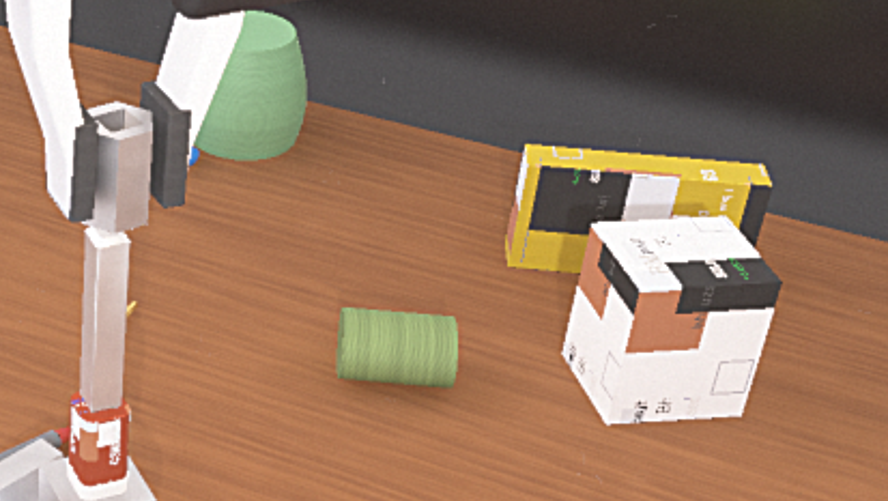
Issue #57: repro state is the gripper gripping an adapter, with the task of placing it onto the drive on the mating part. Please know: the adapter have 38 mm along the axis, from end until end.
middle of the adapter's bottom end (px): (113, 214)
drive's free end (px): (107, 230)
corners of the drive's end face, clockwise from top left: (88, 225), (115, 220), (126, 235), (99, 240)
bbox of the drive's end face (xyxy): [88, 220, 126, 240]
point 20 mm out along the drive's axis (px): (109, 182)
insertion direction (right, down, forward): [0.00, 0.84, 0.55]
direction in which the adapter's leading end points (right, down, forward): [0.00, 0.84, 0.55]
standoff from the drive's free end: 8.9 mm
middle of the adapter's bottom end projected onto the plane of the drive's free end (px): (112, 235)
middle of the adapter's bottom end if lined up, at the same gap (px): (108, 209)
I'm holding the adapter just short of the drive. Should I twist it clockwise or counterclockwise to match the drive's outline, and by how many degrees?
Clockwise, 10 degrees.
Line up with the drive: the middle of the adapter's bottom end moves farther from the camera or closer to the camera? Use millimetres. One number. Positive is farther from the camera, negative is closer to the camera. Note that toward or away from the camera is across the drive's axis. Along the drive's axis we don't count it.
+2.7
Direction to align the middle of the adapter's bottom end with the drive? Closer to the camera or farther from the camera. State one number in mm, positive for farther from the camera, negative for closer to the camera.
+2.7
